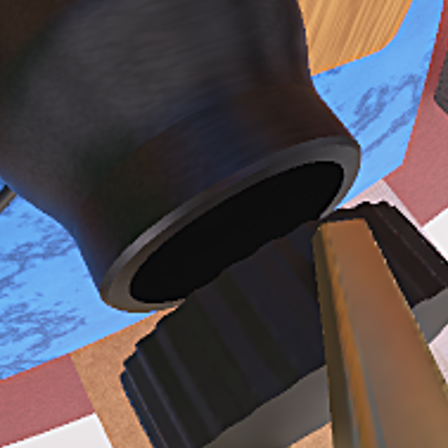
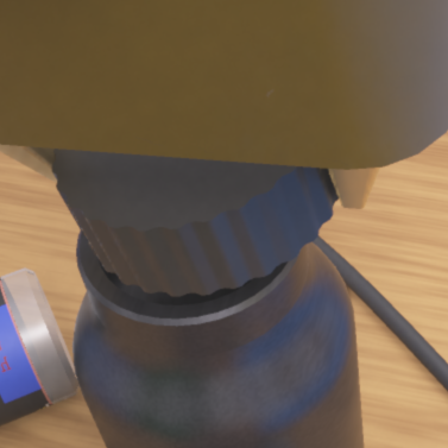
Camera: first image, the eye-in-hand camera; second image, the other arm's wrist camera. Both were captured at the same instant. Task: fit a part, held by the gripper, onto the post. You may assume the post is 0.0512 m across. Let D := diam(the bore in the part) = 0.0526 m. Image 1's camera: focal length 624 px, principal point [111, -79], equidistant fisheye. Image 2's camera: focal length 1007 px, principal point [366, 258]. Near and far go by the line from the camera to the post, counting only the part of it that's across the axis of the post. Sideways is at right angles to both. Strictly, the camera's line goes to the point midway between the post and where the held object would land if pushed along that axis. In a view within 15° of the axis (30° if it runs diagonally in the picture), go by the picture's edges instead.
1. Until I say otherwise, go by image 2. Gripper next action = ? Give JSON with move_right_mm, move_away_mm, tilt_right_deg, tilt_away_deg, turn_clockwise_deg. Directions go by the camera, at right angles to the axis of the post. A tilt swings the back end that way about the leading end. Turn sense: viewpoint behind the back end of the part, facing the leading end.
{"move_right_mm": -7.1, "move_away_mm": 2.8, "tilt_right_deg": 8, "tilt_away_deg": -3, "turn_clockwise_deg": 0}
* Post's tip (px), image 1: [242, 240]
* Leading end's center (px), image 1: [270, 313]
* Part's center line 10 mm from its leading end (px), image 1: [301, 357]
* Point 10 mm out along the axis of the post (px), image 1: [271, 286]
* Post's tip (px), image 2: [190, 231]
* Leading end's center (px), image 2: [215, 193]
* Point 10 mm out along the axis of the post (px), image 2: [182, 200]
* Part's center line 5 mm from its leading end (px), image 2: [208, 176]
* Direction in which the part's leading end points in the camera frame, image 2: [0.18, 0.65, 0.74]
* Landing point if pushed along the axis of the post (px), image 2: [223, 233]
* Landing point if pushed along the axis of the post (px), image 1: [235, 257]
